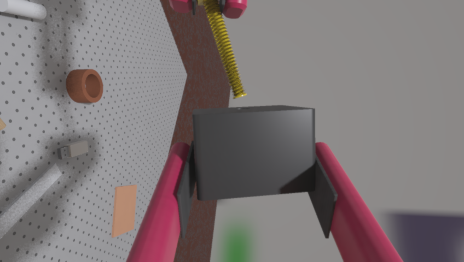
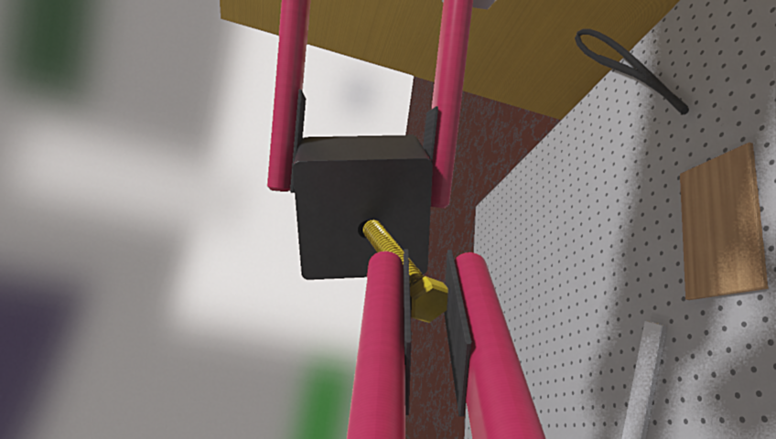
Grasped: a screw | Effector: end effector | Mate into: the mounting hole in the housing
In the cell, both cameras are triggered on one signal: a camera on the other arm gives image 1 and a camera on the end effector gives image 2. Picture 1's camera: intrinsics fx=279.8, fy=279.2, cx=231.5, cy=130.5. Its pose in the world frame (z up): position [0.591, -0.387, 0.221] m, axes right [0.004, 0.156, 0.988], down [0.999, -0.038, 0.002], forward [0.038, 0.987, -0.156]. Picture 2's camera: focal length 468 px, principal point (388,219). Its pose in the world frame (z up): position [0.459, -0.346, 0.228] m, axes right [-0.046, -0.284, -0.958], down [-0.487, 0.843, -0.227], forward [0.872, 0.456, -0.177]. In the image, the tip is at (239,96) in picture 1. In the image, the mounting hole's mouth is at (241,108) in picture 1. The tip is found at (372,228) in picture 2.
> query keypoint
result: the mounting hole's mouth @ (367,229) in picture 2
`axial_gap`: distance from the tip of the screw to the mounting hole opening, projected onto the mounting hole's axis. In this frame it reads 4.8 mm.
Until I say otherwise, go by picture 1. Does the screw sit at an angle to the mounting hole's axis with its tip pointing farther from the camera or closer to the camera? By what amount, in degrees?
2° farther

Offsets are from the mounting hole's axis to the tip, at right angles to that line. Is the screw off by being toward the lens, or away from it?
Toward the lens, 3 mm.

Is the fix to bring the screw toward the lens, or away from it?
Away from the lens, 3 mm.

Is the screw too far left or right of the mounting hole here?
left

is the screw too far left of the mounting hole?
yes

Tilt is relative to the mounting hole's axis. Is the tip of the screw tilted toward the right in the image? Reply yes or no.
yes
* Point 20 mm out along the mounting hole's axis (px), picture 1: (240,58)
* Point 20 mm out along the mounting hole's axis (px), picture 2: (372,260)
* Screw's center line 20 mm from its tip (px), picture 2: (396,259)
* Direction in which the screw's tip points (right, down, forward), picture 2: [-0.35, -0.40, 0.85]
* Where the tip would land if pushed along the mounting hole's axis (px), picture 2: (371,221)
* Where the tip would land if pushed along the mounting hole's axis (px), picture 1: (240,109)

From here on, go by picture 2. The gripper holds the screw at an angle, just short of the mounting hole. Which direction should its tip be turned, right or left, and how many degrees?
Right, 15 degrees

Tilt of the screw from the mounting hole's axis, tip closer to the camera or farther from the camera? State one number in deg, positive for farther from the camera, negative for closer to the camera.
-3
